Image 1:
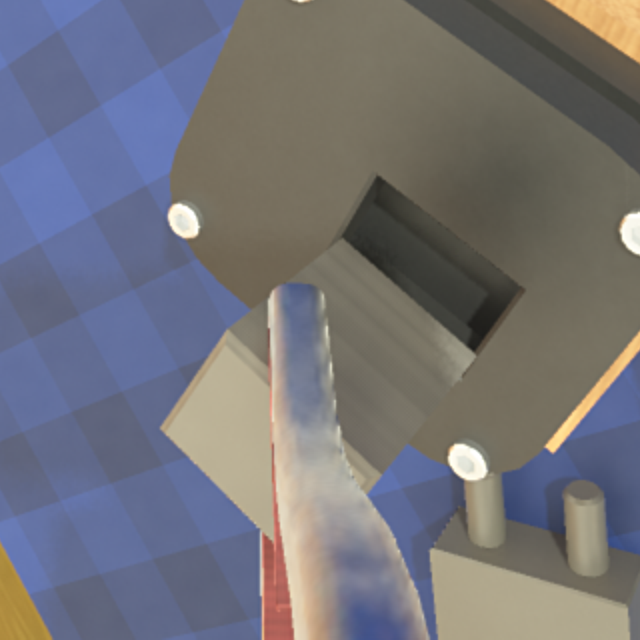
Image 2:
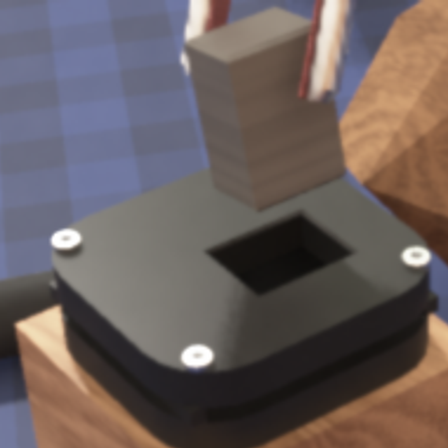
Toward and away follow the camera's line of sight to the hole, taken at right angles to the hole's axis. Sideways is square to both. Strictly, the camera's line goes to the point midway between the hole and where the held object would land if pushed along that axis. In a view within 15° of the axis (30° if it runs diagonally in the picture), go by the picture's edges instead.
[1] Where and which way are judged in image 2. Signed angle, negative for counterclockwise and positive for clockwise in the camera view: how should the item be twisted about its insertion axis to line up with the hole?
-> -2°

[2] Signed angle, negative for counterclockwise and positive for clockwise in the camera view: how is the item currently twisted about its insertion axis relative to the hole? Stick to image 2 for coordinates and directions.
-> 2°

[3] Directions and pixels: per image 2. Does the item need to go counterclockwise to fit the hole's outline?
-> Yes

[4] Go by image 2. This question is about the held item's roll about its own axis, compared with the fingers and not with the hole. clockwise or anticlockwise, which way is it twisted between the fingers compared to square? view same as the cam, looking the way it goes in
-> clockwise

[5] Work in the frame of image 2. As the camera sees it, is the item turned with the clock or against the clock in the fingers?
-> with

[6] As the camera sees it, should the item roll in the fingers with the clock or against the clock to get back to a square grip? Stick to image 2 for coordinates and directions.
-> against the clock

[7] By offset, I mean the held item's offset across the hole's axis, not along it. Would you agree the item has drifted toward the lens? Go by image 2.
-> No

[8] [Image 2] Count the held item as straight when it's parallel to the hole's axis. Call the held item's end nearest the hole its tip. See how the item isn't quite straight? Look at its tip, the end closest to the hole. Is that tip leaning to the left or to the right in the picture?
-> Right

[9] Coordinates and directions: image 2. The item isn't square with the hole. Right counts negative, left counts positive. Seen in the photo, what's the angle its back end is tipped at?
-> 7°

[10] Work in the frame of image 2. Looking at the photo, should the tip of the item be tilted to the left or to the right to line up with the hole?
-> To the left.

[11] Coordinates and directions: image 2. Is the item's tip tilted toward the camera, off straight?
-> Yes.

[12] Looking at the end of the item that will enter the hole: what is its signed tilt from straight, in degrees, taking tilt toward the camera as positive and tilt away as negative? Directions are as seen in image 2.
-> 9°

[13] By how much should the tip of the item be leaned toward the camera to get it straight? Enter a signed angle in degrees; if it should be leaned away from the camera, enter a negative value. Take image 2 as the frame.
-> -9°
